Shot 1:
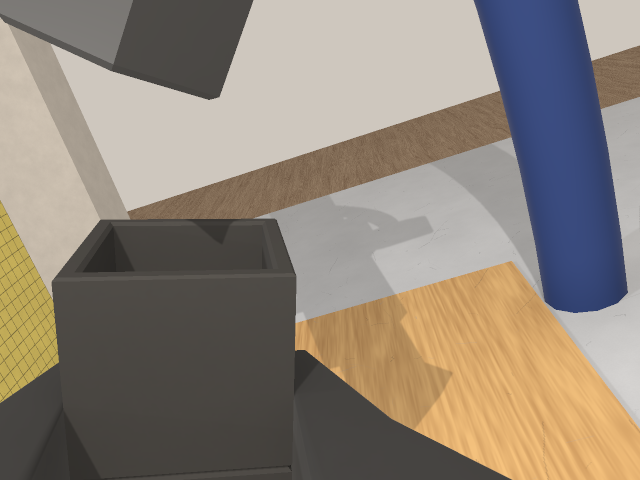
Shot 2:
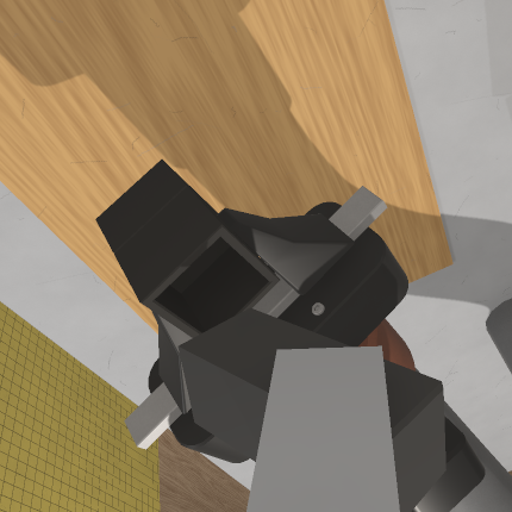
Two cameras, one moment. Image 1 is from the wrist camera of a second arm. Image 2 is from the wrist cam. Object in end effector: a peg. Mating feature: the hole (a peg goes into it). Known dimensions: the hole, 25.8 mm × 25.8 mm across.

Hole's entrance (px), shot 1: (184, 242)
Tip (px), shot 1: (113, 63)
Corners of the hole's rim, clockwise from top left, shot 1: (113, 222), (262, 221), (273, 267), (79, 271)
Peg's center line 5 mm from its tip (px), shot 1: (123, 30)
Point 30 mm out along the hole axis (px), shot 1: (178, 41)
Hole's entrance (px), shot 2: (216, 290)
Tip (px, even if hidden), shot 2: (220, 362)
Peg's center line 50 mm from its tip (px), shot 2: (367, 436)
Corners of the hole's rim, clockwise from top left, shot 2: (154, 300), (221, 237), (270, 282), (211, 340)
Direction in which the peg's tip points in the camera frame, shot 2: [-0.77, -0.16, 0.62]
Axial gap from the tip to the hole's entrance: 26.6 mm
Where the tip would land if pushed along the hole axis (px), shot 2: (187, 309)
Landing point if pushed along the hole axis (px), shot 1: (123, 238)
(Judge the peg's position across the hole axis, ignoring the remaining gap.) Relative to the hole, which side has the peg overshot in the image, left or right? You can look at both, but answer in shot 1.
Left
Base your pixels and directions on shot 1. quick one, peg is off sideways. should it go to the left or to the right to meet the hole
to the right
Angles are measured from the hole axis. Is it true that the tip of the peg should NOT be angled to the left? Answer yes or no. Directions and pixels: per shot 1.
yes
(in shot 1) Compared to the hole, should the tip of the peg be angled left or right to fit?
Right.
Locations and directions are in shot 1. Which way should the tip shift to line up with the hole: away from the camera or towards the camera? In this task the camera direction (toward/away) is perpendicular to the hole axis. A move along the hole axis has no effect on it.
Towards
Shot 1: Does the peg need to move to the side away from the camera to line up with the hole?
No
